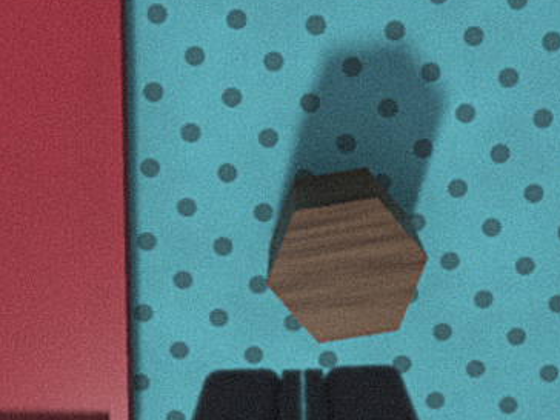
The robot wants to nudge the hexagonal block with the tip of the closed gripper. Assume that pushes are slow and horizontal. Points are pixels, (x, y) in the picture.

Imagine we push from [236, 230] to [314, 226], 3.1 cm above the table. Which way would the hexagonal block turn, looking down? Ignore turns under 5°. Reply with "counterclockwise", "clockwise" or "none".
clockwise
